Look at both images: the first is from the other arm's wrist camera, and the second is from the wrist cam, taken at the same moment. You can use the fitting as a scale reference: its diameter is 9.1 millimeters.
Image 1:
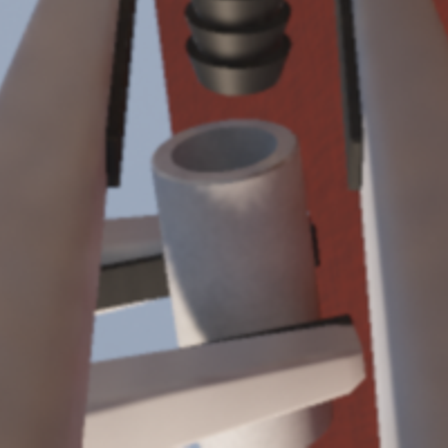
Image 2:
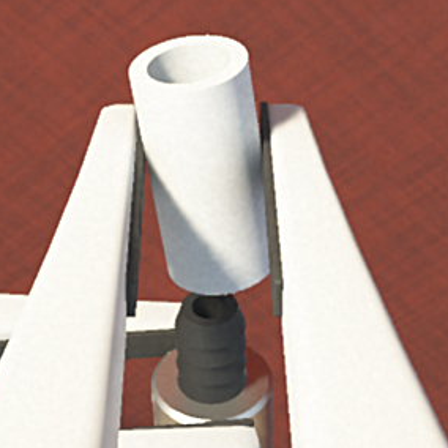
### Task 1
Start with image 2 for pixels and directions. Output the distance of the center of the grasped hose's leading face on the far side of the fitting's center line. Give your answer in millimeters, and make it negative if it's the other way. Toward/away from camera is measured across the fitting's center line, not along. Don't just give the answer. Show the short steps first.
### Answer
Image 2: leading end at (222, 262), fitting at (209, 306)
Image 1: leading end at (224, 149), fitting at (238, 75)
Let g be the gap along the axis, d the offset away from image 2's camera, and s the offset to the right in image 2
s ≈ 1.8 mm
In image 2 it looks 5.2 mm out along the axis: 0.73 g + 0.68 d = 5.2
In image 1 it looks -1.4 mm across the axis (right is positive): 0.99 d - 0.16 s = -1.4
Solving: g = 8.2 mm, d = -1.1 mm
Final answer: -1.1
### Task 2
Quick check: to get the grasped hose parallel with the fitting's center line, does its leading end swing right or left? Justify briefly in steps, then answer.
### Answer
Leading end at (222, 262)
20 mm back along its center line: (198, 120)
If it were straight, that would be at (218, 127)
The difference has a component of 20.7 px left
At about 8.86 px/mm, that's 20.7 / 8.86 = 2.3 mm
Its back end leans asin(2.3 / 20) = 7° that way, so its leading end points right
Final answer: left
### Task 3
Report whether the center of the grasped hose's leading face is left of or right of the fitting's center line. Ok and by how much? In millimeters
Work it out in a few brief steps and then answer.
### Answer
Leading end at (222, 262), fitting at (209, 306)
Gap along the axis ≈ 8.1 mm
Pushed straight on, it lands at (224, 312)
Its miss has a component of 14.6 px right
Scale that way ≈ 8.04 px/mm
Offset = 14.6 / 8.04 = 1.8 mm
Final answer: 1.8 mm right
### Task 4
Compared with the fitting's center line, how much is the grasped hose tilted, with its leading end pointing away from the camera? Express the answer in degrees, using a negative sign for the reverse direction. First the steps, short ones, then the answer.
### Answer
If it were straight, the grasped hose would be seen about 49° from end-on
It's seen about 55° from end-on
Its back end leans 55 - 49 = 6° away from the camera, so its leading end points towards the camera
Final answer: -6
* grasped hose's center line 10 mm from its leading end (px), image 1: (238, 250)
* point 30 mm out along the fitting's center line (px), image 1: (243, 366)
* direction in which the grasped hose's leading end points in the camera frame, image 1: [-0.13, -0.95, -0.29]
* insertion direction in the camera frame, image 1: [-0.01, -0.92, -0.39]
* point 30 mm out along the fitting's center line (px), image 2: (202, 108)
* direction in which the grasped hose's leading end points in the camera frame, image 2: [0.15, 0.86, 0.49]
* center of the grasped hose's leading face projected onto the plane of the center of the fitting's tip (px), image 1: (222, 67)
